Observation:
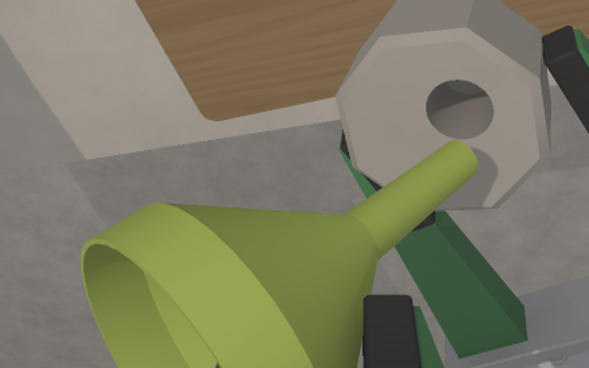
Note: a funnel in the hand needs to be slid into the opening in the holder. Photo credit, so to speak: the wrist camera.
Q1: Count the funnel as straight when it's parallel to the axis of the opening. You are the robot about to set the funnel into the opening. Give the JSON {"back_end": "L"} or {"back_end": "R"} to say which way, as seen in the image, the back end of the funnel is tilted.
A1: {"back_end": "L"}

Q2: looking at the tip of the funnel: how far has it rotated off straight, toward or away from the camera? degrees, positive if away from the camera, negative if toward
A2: -11.1°

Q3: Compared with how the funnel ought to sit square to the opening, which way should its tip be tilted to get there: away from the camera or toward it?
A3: Away from the camera

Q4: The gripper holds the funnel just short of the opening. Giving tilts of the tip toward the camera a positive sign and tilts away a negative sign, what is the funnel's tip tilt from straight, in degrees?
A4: +11.1°

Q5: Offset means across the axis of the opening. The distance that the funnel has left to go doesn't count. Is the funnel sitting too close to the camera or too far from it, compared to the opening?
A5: Too far

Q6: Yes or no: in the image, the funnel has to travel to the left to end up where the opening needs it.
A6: Yes

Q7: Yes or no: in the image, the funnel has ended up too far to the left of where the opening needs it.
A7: No

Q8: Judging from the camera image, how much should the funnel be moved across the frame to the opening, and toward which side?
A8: 2 mm toward the left
